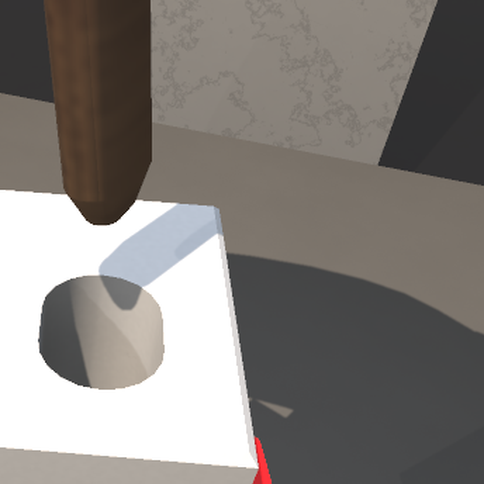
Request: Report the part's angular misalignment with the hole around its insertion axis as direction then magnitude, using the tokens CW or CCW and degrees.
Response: CW 29.2

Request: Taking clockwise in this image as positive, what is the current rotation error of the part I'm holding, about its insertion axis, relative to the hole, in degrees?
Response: +29.2°

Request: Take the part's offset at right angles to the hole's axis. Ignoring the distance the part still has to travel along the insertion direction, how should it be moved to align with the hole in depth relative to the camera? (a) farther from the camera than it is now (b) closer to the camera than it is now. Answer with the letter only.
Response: b

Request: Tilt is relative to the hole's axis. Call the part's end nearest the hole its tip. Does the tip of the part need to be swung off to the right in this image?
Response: No.

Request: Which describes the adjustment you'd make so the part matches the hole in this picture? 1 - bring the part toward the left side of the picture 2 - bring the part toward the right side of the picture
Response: 2

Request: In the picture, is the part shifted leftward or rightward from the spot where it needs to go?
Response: It's shifted leftward.

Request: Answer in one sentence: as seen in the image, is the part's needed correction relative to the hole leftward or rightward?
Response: Its needed correction is rightward.
